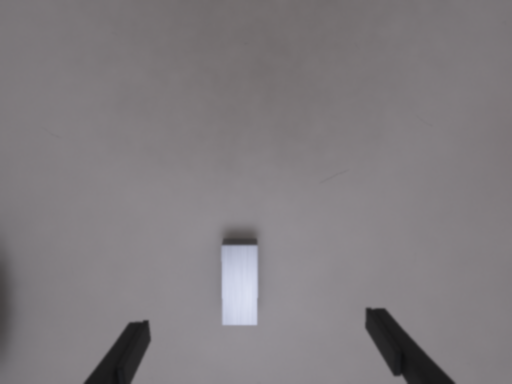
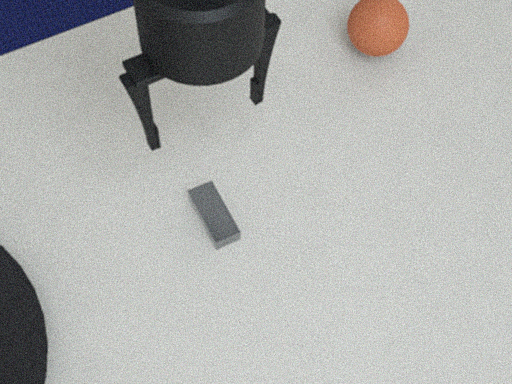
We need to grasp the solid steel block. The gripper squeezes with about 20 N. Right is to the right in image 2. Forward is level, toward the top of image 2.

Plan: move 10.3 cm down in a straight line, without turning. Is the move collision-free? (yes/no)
no
